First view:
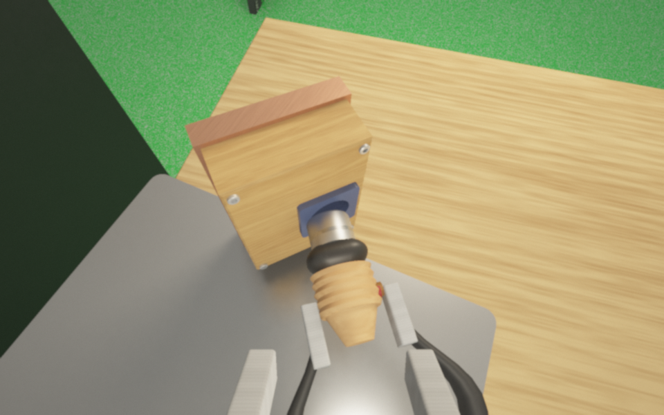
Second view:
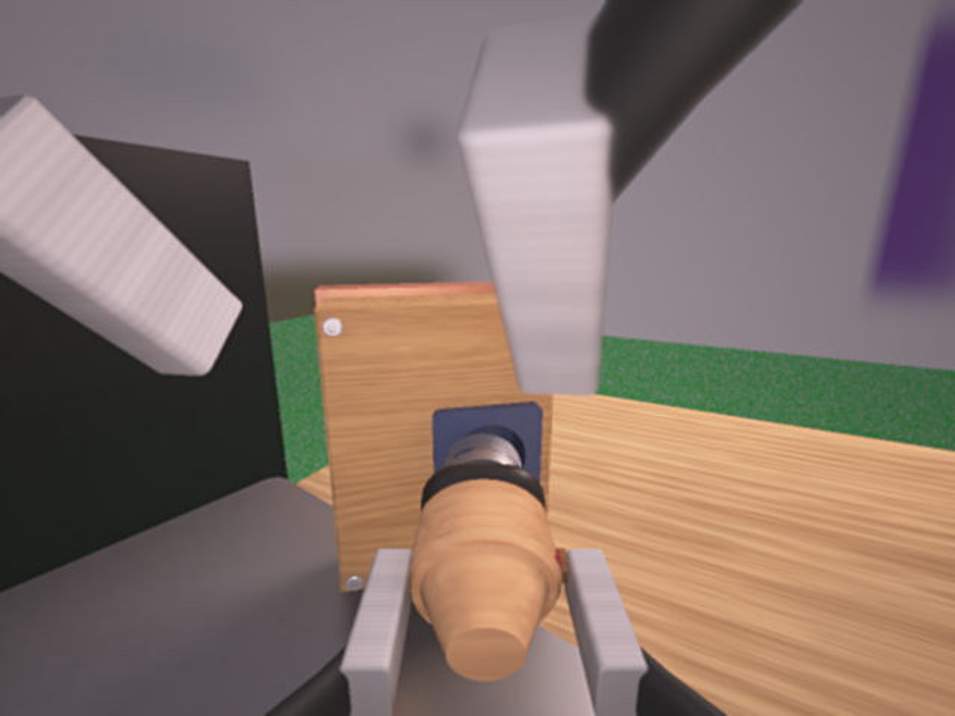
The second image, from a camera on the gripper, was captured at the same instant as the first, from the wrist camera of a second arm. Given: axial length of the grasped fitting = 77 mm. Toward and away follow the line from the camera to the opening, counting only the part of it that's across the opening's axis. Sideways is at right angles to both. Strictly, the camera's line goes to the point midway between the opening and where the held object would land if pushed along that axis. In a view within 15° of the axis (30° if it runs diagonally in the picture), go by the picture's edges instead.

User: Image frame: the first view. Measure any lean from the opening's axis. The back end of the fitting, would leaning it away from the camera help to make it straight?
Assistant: Yes
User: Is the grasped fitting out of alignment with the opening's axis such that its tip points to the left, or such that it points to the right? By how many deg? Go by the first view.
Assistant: 12° right
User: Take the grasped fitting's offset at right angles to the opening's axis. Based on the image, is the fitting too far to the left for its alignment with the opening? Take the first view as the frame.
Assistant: Yes
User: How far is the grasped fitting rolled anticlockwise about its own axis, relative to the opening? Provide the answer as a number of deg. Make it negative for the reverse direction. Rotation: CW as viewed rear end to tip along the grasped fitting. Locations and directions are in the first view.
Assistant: 0
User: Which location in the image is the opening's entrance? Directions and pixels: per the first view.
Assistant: (329, 213)
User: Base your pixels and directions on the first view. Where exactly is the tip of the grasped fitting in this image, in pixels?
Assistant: (327, 220)
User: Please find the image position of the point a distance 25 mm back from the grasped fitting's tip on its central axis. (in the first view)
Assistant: (336, 256)
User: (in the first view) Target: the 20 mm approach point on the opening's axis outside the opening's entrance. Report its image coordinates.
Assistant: (343, 239)
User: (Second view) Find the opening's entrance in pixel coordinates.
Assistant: (489, 460)
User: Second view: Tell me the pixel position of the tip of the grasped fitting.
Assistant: (482, 467)
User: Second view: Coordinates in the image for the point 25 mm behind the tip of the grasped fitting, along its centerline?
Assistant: (482, 507)
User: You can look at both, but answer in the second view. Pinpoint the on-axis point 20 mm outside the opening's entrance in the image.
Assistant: (503, 488)
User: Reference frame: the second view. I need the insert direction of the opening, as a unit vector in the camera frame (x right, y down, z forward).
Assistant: [-0.21, -0.26, 0.94]
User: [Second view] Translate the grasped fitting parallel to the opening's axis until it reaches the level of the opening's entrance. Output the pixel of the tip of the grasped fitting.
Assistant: (480, 463)
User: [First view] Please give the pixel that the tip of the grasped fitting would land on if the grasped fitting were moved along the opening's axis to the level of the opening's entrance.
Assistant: (324, 216)
